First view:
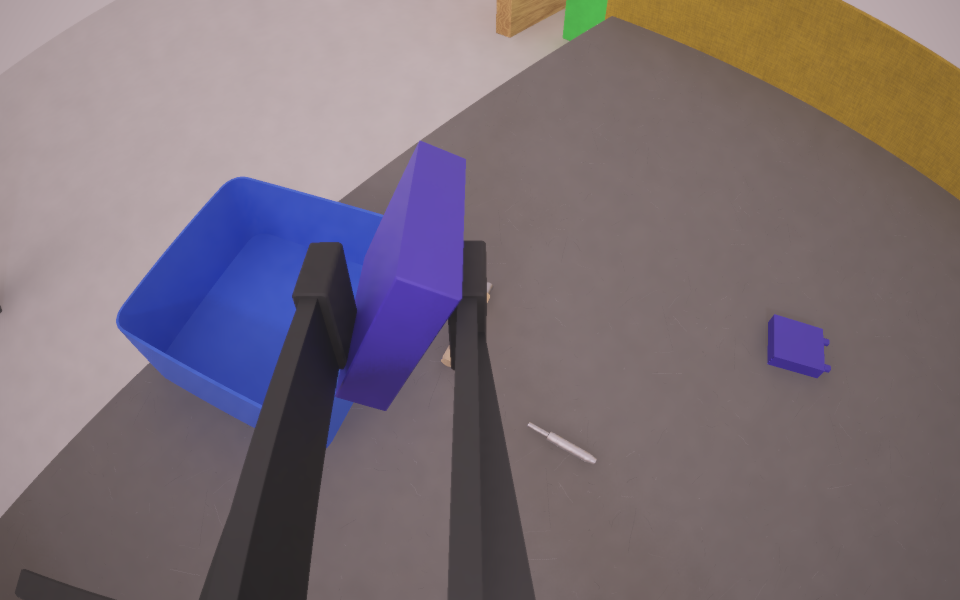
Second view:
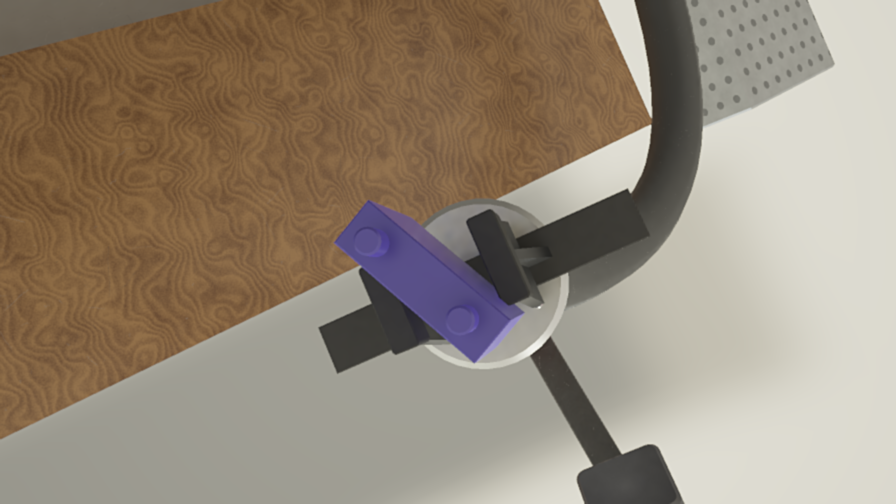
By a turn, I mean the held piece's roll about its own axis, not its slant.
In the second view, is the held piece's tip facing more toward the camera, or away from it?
Toward

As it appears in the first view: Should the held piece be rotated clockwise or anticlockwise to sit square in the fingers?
Anticlockwise

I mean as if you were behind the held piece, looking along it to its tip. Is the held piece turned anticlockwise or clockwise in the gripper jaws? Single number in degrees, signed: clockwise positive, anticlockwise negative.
26.3

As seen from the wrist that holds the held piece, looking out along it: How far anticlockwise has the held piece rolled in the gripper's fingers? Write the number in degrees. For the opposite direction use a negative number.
-26.3
